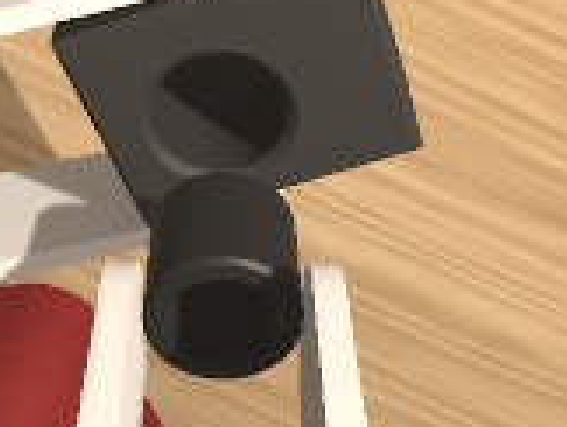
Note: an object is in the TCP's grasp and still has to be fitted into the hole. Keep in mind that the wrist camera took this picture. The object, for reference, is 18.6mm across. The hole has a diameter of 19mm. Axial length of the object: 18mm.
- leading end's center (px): [223, 232]
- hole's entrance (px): [218, 119]
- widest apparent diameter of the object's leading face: 145 px
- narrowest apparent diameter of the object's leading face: 117 px
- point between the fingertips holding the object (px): [223, 298]
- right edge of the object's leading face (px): [295, 233]
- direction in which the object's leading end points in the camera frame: [0.01, -0.59, 0.81]
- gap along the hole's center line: 17.3 mm
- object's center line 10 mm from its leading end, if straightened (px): [222, 284]
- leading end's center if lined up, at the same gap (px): [217, 195]
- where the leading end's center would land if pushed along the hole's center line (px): [223, 155]
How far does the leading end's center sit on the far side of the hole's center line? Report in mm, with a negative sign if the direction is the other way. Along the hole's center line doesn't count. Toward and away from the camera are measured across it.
+5.9
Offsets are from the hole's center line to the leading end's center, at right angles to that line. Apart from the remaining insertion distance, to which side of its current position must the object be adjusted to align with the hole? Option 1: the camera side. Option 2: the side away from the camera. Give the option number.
1
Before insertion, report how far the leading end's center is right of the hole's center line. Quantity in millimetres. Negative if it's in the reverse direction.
+0.8
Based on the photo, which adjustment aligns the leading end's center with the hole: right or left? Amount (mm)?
0.8 mm left
